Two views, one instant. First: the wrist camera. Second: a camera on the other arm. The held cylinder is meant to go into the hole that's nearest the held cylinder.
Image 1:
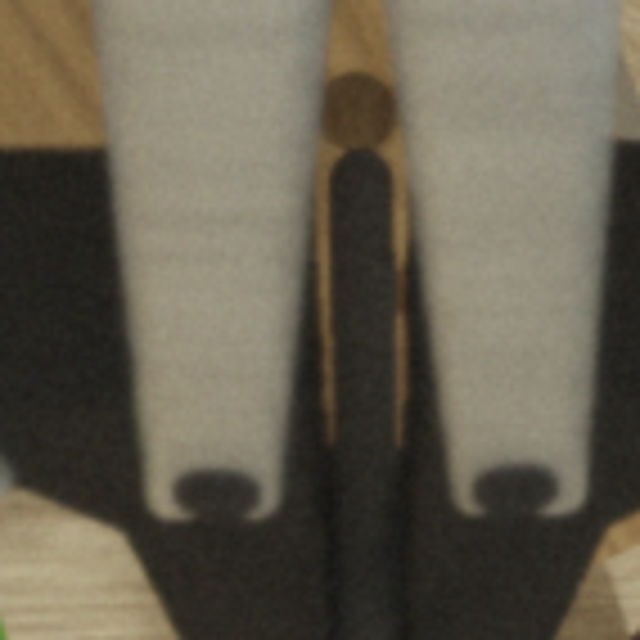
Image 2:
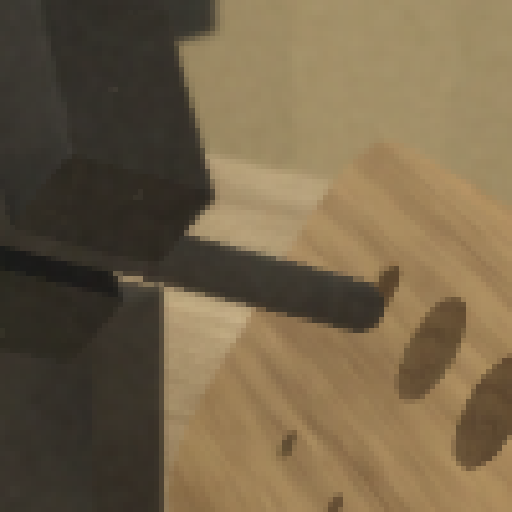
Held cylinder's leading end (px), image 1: (360, 156)
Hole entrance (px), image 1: (356, 116)
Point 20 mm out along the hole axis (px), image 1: (355, 269)
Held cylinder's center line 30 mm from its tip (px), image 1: (366, 498)
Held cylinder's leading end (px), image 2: (378, 311)
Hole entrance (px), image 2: (379, 293)
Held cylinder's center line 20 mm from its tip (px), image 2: (212, 268)
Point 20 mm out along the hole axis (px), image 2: (206, 199)
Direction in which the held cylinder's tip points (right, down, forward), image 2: [0.70, 0.15, 0.70]
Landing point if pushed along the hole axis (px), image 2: (380, 312)
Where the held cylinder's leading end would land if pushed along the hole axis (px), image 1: (360, 154)
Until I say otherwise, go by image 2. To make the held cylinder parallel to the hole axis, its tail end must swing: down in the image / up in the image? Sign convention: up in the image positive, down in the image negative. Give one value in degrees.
+11
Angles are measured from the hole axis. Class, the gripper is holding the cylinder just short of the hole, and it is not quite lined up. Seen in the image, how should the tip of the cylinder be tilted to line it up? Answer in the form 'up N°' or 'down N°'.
down 11°
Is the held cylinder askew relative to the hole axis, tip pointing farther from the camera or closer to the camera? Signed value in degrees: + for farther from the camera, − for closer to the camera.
+17
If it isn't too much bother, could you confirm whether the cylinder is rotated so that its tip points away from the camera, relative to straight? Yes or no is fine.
Yes
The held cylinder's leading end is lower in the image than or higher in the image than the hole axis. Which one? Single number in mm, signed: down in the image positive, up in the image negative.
+1.6
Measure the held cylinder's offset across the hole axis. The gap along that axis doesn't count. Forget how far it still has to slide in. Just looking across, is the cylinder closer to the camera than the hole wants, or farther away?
closer
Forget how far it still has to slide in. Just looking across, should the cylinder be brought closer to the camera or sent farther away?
farther away
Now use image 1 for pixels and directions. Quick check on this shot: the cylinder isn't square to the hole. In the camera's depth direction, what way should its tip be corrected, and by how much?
Away from the camera, 20°
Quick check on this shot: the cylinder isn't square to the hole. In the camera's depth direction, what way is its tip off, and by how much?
Toward the camera, 20°
